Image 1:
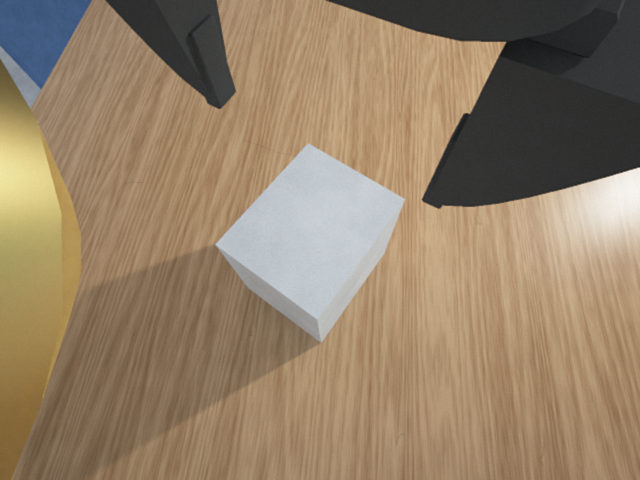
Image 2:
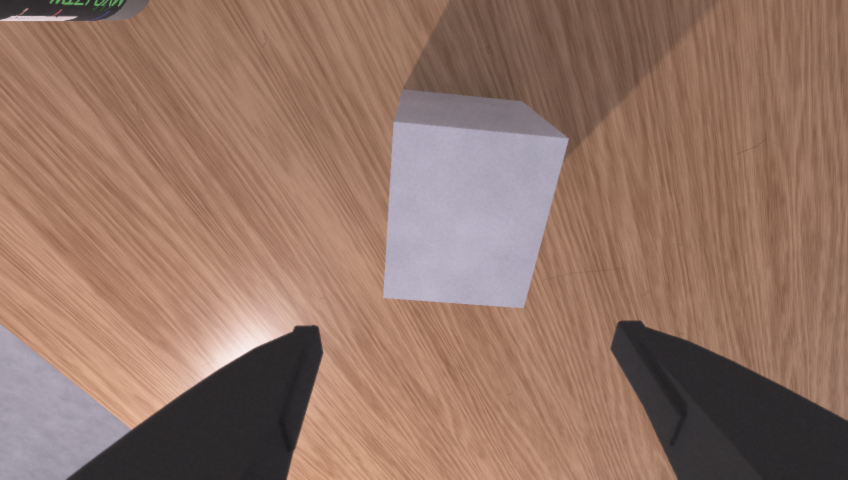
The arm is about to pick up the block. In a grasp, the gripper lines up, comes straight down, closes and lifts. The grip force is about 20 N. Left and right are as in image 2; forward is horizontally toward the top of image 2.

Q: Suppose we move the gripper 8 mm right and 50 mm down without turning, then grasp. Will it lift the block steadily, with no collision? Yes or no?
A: No

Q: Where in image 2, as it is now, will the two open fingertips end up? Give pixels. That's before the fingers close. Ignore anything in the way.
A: (374, 241) and (574, 238)

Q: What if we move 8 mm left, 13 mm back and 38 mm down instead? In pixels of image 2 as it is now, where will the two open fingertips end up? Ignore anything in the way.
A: (326, 291) and (534, 288)

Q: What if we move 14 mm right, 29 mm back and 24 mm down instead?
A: (391, 356) and (605, 353)

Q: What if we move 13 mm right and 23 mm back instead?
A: (381, 405) and (643, 401)

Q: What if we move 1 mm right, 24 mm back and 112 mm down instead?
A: (376, 224) and (513, 222)
